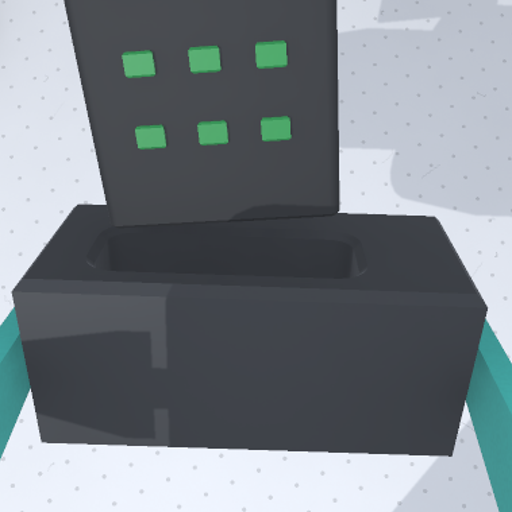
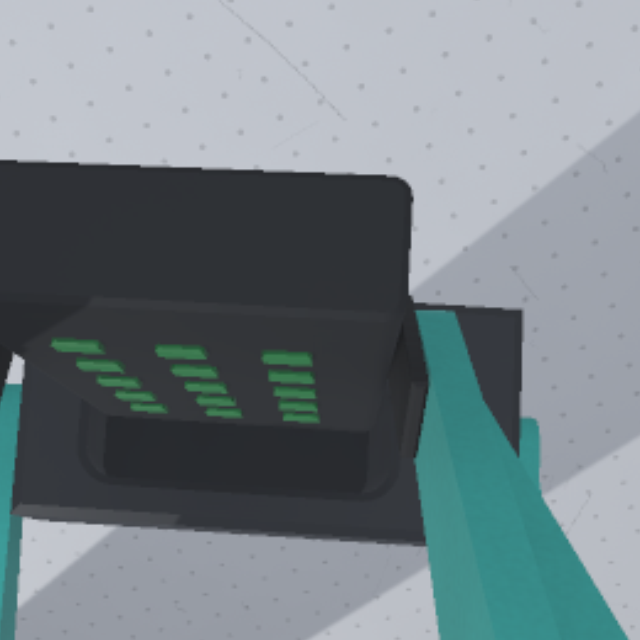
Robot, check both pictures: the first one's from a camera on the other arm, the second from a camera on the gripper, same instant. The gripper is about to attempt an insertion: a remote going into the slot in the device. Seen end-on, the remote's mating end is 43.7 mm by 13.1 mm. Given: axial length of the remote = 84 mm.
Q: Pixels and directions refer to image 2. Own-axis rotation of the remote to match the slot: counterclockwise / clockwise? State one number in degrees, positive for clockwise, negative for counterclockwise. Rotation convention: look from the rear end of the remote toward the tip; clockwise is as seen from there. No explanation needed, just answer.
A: -1

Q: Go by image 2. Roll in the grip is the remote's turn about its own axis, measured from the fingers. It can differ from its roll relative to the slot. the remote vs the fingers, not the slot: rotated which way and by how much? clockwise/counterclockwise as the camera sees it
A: clockwise, 2°

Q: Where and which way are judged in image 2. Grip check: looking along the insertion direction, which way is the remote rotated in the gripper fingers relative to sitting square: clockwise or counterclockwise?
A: Clockwise

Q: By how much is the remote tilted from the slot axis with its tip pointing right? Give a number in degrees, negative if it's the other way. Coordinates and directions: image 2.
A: 6

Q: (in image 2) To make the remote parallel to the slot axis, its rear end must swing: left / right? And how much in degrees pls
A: 6° right

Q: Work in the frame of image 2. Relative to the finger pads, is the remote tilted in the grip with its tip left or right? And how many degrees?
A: 6° right

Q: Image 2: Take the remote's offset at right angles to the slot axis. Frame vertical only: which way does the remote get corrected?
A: Toward the bottom

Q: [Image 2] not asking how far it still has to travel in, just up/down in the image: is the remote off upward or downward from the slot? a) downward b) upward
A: b

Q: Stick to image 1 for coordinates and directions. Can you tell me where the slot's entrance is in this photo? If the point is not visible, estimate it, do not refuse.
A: (228, 249)

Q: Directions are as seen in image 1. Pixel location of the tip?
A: (226, 210)

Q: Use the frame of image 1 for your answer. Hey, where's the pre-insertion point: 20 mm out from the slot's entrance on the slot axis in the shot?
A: (228, 145)

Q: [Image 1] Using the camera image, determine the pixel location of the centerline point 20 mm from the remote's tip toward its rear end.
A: (214, 106)

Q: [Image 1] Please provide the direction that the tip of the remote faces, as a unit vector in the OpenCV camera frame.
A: [0.07, 0.85, 0.51]

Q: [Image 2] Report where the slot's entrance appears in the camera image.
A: (240, 426)

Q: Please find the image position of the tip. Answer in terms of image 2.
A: (237, 383)

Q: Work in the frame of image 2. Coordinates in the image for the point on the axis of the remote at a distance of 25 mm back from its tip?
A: (223, 355)

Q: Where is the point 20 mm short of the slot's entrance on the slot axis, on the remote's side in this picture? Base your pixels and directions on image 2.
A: (243, 411)

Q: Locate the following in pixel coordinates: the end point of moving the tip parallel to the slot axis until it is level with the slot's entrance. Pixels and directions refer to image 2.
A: (237, 388)

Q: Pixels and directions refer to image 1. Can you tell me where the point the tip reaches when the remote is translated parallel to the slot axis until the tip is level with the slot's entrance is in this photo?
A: (226, 236)
